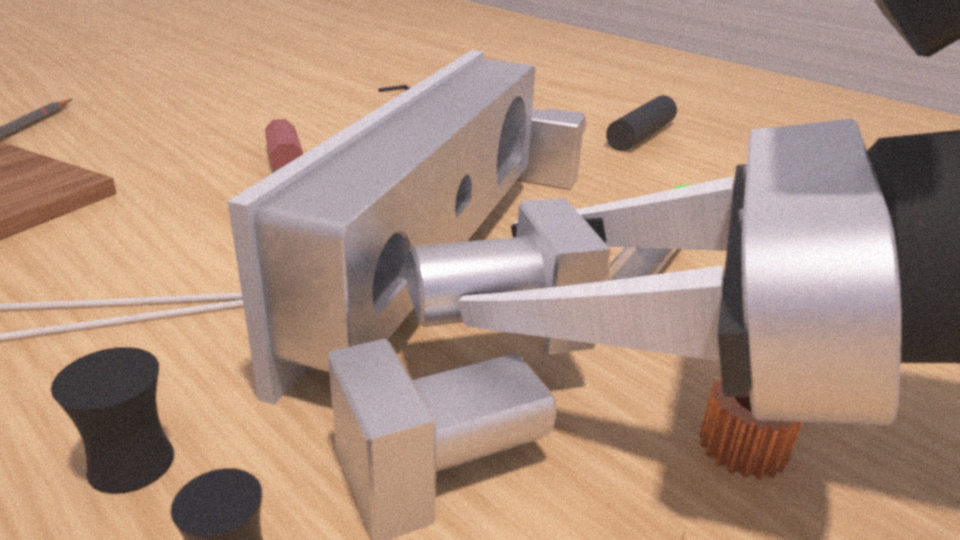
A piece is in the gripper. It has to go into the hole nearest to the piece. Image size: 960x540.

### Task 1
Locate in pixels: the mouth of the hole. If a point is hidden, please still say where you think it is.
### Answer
x=392, y=274

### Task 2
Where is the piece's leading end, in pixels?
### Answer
x=413, y=288

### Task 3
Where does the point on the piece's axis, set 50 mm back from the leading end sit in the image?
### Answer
x=557, y=273

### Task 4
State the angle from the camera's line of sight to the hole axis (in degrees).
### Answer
68°

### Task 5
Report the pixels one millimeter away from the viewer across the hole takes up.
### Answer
1.2

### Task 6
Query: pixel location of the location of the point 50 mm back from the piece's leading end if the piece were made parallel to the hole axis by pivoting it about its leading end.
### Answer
x=563, y=322

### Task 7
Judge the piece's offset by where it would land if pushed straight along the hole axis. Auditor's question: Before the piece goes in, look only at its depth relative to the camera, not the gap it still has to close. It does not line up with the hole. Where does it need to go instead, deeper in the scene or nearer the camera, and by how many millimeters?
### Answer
Deeper in the scene, 4 mm

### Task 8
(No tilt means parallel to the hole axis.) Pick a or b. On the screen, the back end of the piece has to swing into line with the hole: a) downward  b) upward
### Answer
a

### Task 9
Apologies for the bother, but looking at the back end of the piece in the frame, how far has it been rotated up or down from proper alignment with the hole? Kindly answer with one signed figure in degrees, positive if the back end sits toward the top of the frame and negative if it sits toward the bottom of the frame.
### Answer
+18°

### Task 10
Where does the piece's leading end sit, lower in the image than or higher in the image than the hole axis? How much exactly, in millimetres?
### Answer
Lower, 3 mm

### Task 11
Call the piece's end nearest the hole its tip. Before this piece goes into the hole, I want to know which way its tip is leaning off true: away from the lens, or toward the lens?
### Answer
Toward the lens

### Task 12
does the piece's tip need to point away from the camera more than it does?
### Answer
yes
